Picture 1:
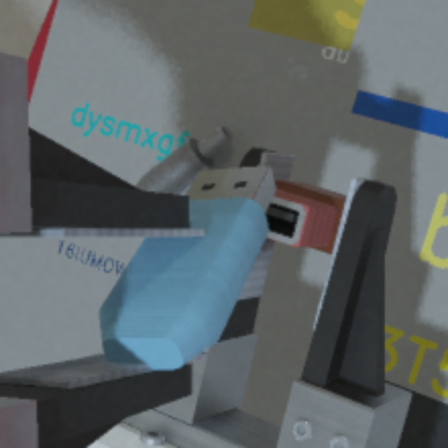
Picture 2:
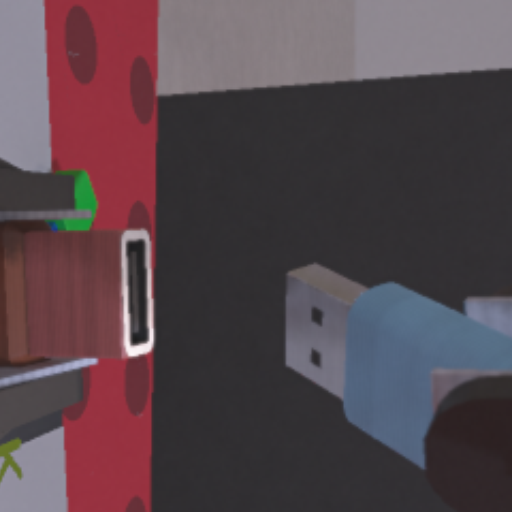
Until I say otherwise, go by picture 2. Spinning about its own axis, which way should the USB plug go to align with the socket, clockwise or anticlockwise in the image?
It should go clockwise.
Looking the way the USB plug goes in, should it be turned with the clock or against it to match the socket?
With it
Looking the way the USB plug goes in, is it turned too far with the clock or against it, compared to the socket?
Against it
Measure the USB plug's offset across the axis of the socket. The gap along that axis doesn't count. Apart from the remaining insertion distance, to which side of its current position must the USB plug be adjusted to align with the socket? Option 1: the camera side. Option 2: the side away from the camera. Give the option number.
1
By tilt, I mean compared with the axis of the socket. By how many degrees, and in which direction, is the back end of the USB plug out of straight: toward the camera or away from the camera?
29°, toward the camera
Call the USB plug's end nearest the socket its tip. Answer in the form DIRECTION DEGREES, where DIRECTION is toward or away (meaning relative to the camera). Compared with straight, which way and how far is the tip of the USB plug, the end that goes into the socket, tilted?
away 29
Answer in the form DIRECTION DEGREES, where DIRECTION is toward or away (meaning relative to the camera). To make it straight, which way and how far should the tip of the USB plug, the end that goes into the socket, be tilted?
toward 29
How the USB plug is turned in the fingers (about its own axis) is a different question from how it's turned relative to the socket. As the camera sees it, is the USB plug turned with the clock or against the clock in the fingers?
against
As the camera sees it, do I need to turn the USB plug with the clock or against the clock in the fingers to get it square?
with
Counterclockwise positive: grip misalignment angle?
+3°
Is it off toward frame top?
No
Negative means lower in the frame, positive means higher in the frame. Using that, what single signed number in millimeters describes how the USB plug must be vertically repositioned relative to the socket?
+2 mm
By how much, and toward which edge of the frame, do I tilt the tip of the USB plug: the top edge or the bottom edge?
20° toward the bottom edge
